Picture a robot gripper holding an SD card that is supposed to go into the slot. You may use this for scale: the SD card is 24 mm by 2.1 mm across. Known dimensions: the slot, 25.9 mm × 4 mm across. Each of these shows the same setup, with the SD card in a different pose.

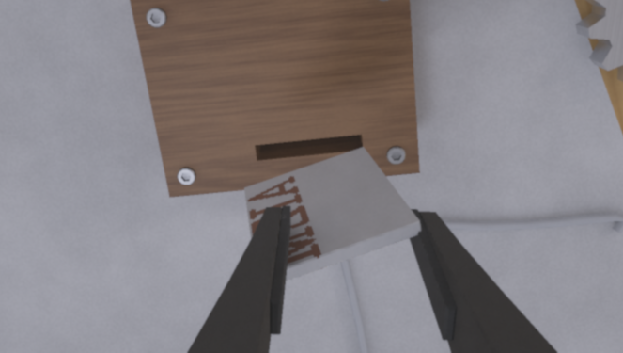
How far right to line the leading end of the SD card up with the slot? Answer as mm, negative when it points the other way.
0.5
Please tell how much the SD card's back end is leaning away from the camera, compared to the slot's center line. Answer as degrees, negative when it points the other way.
-0.9
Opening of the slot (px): [308, 147]
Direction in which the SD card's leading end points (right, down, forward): [-0.14, -0.29, 0.95]

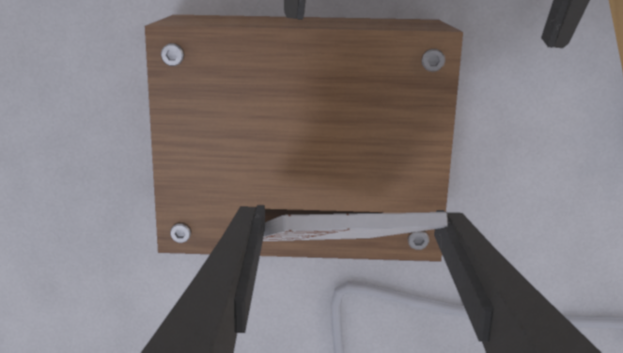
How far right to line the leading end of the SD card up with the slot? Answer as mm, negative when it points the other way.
2.7
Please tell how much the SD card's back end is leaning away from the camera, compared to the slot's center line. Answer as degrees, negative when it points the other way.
-30.2
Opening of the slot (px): [322, 218]
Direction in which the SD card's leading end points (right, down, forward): [-0.23, 0.23, 0.94]

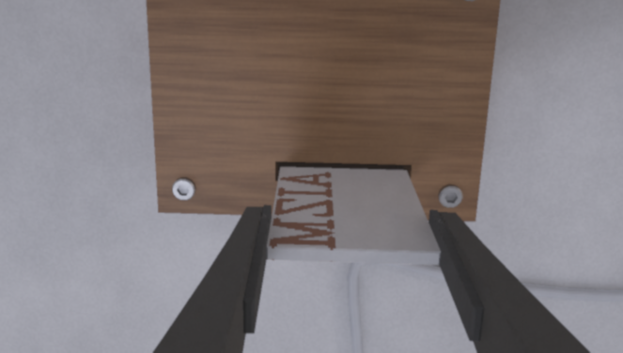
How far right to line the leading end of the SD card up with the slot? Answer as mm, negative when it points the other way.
0.0
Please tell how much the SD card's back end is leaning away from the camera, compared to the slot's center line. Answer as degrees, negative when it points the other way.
0.0
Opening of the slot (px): [343, 173]
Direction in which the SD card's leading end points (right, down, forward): [0.03, -0.28, 0.96]

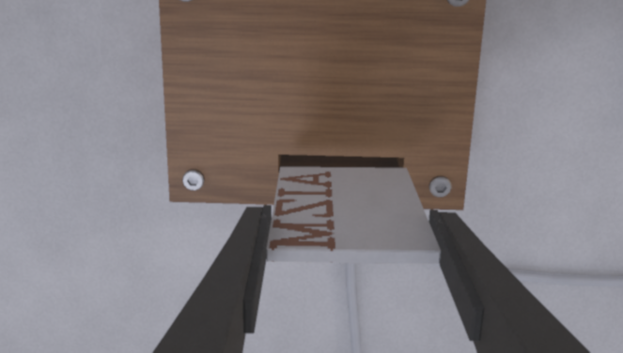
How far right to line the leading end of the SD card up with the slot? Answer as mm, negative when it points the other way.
-0.3
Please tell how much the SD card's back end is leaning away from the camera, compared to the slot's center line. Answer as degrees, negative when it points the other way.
0.0
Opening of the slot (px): [340, 165]
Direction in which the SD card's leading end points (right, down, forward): [0.03, -0.29, 0.96]

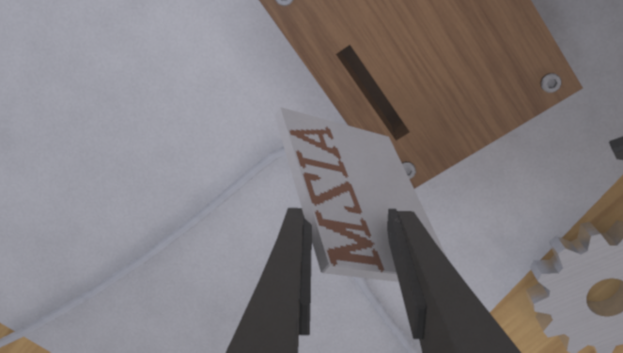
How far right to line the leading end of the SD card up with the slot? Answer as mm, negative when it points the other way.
9.1
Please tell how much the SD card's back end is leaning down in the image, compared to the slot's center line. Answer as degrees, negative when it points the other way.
25.6
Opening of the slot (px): [373, 93]
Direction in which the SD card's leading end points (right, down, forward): [-0.22, -0.68, 0.70]

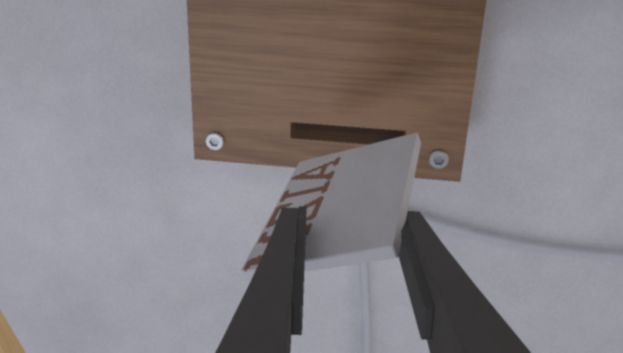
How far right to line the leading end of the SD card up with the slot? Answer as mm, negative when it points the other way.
-2.7
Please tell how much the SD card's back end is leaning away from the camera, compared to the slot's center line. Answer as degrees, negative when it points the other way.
7.4
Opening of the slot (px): [347, 134]
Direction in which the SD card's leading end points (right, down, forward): [0.28, -0.46, 0.84]
